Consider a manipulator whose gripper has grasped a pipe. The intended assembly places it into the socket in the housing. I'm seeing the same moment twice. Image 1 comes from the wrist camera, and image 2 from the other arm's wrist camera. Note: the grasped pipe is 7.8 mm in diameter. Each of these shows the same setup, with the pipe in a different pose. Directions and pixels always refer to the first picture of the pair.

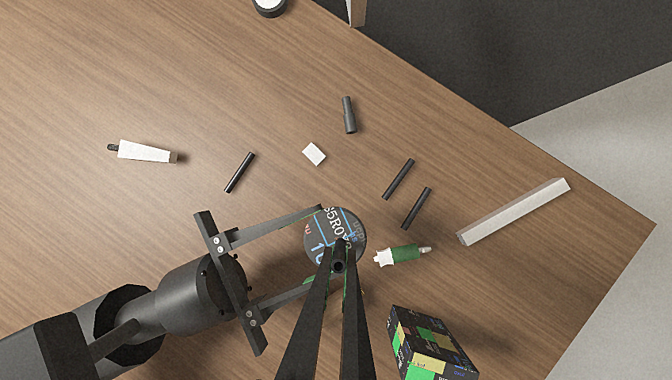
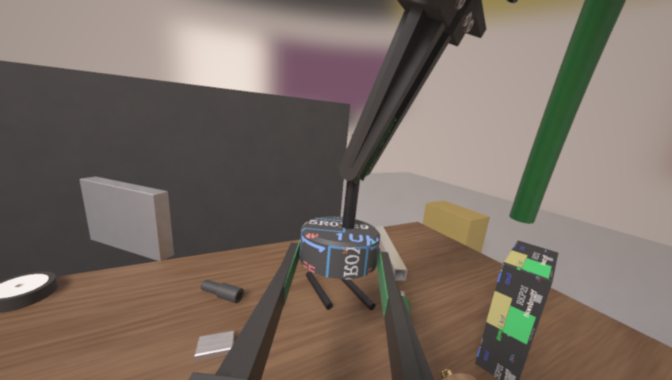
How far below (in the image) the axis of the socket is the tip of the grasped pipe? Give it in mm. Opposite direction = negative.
0.0
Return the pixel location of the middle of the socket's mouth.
[340, 243]
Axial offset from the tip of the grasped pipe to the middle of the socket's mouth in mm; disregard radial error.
0.5 mm

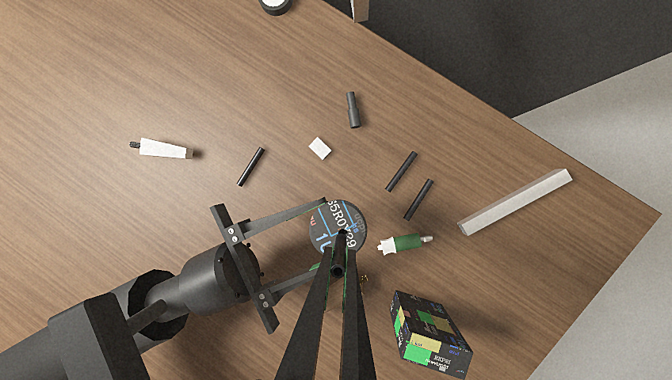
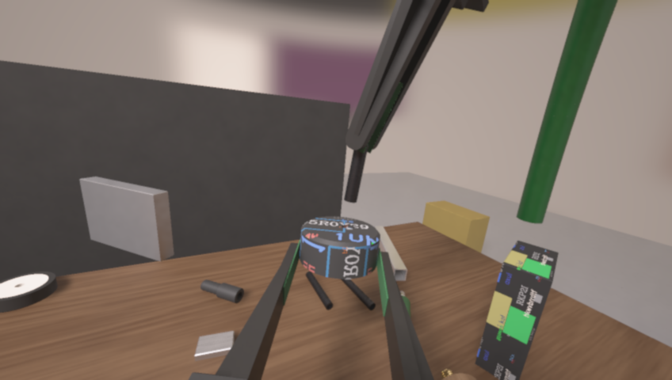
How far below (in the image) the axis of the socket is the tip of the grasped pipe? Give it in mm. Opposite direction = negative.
0.3
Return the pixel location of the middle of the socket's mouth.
[342, 233]
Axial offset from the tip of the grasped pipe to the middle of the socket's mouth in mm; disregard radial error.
17.0 mm
